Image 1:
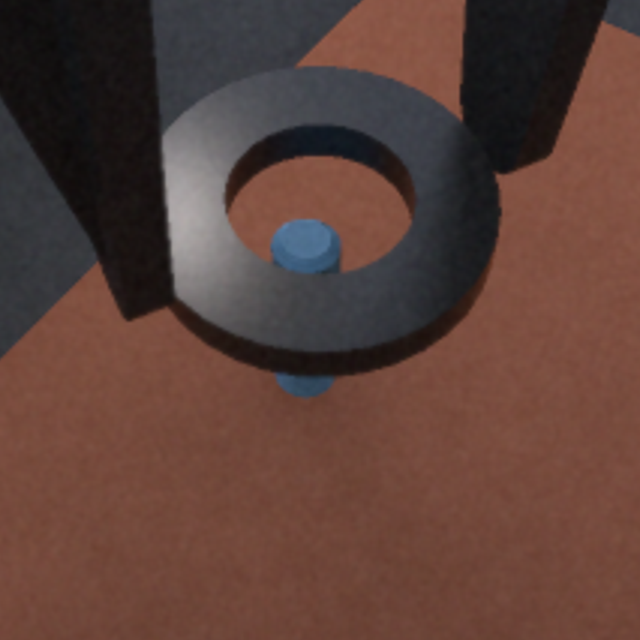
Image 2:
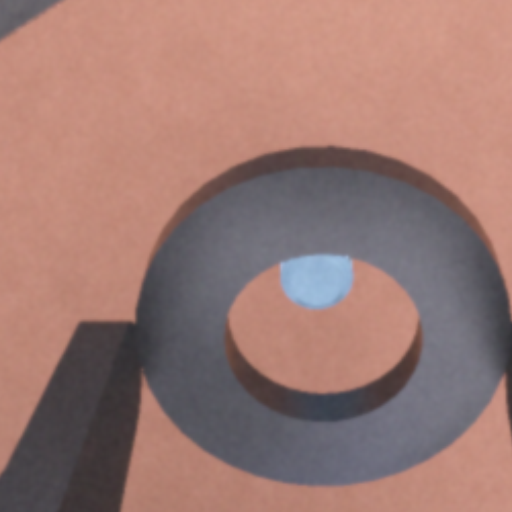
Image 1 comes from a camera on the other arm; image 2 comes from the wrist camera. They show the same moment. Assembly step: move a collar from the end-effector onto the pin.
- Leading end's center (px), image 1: (319, 226)
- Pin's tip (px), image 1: (306, 239)
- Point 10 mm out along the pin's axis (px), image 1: (306, 166)
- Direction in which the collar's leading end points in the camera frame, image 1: [-0.01, 0.67, 0.74]
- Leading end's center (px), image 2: (323, 315)
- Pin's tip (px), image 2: (316, 282)
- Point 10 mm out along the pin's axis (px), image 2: (318, 338)
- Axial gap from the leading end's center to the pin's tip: 3 mm
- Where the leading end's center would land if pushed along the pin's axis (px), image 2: (322, 297)
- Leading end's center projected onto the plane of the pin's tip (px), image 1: (318, 249)

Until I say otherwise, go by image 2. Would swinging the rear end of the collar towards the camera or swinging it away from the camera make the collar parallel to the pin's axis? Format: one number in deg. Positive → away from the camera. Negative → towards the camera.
-2.3

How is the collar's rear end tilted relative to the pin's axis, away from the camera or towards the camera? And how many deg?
2.3° away

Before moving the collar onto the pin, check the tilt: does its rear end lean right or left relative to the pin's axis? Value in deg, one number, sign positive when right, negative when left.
-1.1

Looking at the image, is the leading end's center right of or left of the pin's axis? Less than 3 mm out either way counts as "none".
none

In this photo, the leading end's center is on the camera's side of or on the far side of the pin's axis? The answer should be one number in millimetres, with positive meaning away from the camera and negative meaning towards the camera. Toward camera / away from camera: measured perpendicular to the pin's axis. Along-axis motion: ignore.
2

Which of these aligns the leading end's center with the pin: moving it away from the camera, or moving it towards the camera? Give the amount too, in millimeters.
2 mm towards
